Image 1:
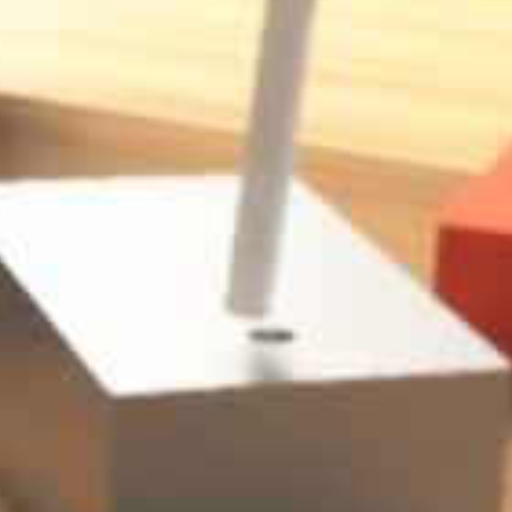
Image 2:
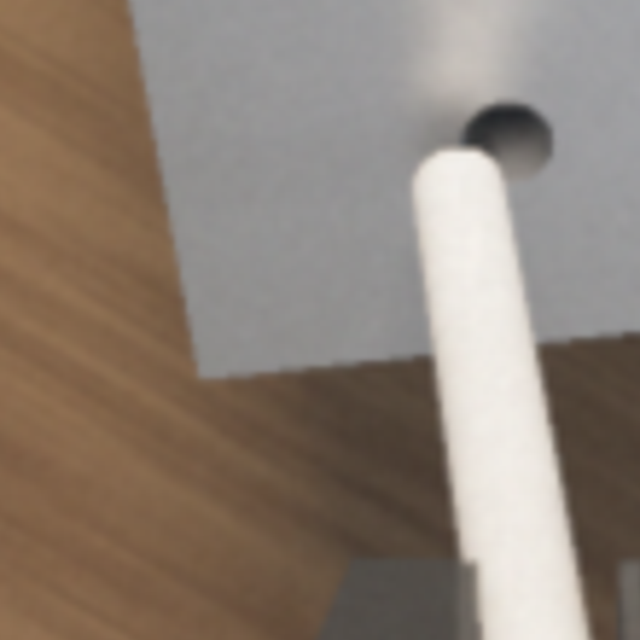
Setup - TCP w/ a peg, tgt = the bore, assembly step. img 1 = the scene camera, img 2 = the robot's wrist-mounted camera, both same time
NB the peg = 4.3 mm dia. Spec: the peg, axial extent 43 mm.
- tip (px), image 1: [246, 313]
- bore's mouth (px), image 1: [271, 335]
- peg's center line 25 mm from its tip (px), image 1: [288, 19]
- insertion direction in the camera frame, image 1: [-0.06, 0.95, 0.30]
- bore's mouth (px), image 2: [507, 142]
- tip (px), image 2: [457, 189]
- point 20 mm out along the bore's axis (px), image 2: [514, 426]
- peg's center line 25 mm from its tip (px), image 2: [518, 562]
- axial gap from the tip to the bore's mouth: 0.002 m
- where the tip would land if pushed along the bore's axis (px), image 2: [457, 161]
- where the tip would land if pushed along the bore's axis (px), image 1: [245, 339]

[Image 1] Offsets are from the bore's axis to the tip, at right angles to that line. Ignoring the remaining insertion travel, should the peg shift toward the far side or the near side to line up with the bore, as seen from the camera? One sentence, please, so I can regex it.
It should shift toward the far side.

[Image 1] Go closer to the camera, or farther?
Farther.

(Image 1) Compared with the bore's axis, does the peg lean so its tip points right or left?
left

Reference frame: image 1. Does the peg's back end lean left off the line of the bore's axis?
no

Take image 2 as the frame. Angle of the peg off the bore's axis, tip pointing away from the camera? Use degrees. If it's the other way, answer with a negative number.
1

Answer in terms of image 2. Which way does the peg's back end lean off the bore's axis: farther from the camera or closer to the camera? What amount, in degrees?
closer, 1 degree
